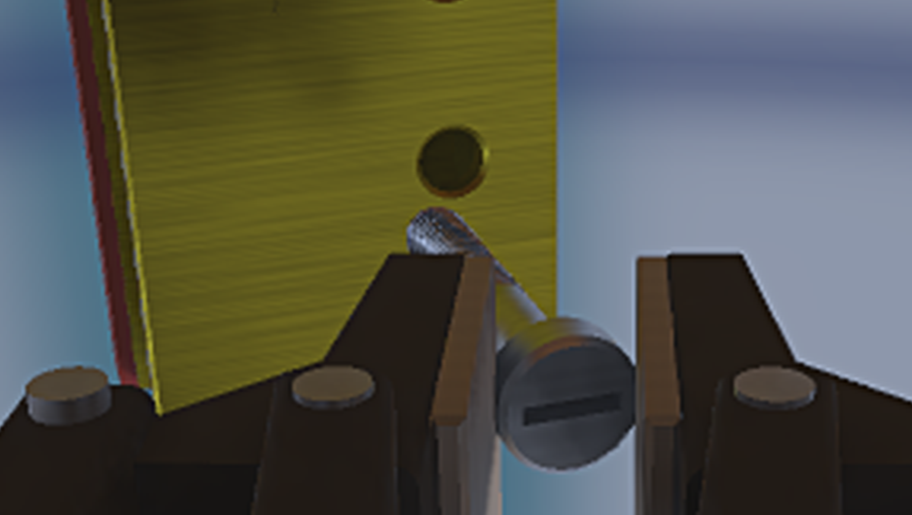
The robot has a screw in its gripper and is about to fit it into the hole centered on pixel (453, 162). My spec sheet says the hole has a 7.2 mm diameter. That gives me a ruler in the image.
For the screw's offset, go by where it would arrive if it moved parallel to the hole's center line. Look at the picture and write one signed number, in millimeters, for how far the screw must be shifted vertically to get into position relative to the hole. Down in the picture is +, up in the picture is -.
+1.2 mm

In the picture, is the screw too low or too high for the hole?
It's too high in the picture.

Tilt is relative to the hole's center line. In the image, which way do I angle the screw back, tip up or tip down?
Tip up

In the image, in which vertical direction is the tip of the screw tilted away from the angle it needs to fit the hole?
Down

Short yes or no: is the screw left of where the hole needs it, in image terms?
Yes

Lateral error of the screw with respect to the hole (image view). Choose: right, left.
Left

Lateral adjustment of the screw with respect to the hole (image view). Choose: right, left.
Right
